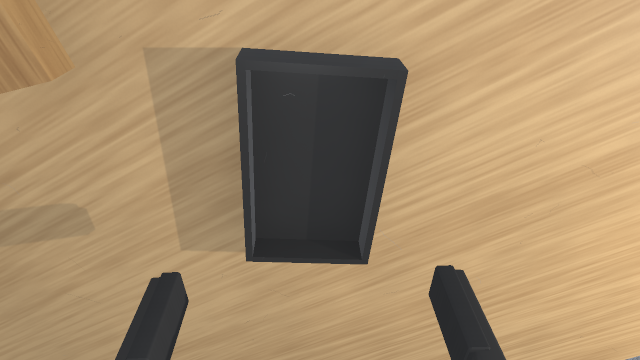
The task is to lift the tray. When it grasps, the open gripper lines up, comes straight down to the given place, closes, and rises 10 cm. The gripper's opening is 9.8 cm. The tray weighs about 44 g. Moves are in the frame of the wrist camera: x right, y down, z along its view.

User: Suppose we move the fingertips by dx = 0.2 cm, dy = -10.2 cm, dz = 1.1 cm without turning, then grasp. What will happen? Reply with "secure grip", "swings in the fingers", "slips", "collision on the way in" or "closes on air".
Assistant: slips

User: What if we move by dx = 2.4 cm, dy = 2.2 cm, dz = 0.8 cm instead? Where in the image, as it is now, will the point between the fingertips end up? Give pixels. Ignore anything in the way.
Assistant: (367, 331)
